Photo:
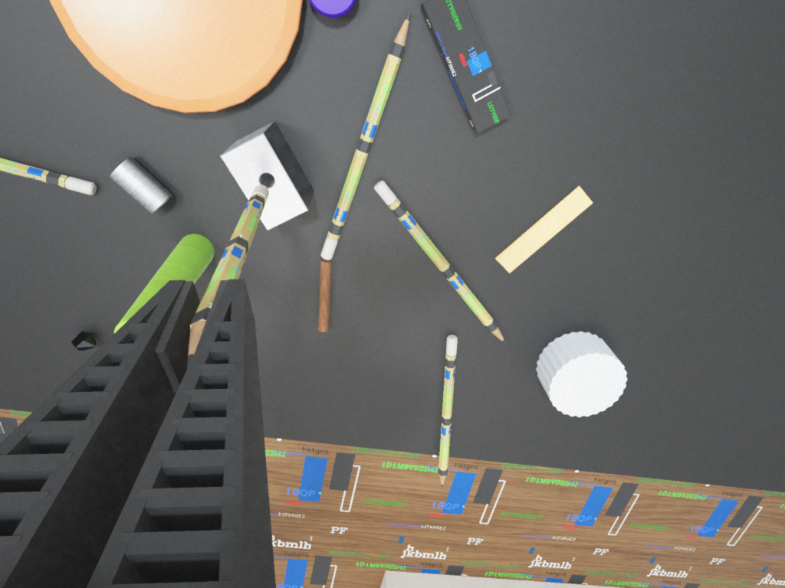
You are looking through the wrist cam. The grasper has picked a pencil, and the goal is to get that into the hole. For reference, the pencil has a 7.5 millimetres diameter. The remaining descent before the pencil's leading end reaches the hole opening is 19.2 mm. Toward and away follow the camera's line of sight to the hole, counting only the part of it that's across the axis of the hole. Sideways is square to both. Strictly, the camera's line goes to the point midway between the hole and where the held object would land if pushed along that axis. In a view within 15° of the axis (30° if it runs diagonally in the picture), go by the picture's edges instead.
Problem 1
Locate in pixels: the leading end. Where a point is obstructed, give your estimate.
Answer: [261, 191]
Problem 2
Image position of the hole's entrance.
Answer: [266, 180]
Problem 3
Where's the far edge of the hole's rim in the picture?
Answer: [262, 186]
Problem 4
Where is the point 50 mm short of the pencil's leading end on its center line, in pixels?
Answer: [247, 225]
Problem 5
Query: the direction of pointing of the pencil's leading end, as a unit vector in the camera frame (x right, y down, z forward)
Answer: [-0.11, -0.45, 0.88]
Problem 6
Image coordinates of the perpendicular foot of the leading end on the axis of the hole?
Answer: [260, 190]
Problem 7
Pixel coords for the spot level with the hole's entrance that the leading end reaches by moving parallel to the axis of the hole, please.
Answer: [267, 181]
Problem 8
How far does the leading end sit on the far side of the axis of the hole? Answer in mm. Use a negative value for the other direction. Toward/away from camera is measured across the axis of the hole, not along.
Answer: +0.2
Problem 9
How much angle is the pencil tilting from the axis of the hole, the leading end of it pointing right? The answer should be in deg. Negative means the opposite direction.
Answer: -2
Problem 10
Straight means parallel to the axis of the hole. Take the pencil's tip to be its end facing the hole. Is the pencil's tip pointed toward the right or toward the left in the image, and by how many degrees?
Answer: Toward the left, 2°
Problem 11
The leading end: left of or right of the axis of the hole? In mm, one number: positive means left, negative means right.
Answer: -0.7
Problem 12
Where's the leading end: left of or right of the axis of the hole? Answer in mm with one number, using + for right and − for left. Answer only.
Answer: +0.7
